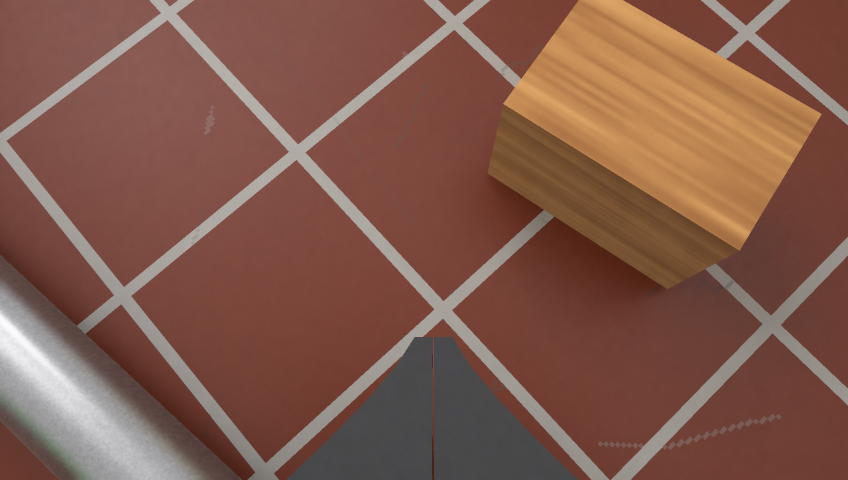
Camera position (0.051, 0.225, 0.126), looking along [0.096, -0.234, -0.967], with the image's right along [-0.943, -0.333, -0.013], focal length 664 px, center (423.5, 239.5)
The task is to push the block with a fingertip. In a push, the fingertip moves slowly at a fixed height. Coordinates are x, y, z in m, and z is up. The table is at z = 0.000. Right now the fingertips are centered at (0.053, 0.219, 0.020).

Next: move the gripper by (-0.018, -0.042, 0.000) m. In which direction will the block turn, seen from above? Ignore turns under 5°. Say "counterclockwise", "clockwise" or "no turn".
no turn

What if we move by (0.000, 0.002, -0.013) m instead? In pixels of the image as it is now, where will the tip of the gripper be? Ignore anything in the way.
(429, 386)

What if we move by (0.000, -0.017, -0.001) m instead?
(467, 273)

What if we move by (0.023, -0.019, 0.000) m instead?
(340, 214)

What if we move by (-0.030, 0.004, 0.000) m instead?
(609, 465)

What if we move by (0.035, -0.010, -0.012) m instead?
(272, 260)
